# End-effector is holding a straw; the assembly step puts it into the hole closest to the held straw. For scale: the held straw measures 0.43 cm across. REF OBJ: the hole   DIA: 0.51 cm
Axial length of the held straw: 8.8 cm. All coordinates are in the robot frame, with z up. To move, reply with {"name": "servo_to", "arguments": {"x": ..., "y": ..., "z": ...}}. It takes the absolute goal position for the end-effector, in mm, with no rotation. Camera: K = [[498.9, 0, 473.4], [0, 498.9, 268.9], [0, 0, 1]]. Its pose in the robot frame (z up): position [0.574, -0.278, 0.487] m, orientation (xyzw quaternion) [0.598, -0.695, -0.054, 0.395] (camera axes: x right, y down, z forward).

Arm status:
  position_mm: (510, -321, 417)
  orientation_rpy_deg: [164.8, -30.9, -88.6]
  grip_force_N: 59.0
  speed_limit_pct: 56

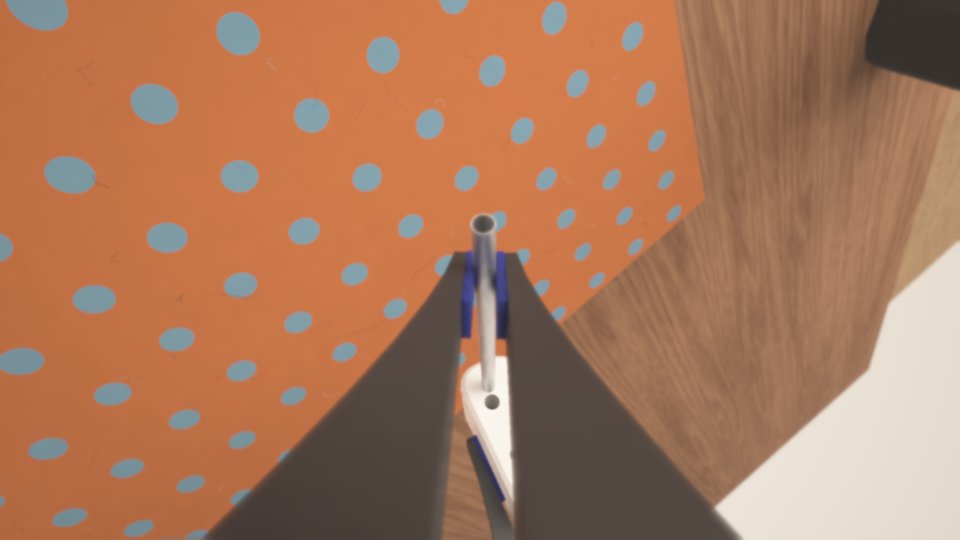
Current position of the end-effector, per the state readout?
(510, -321, 417)
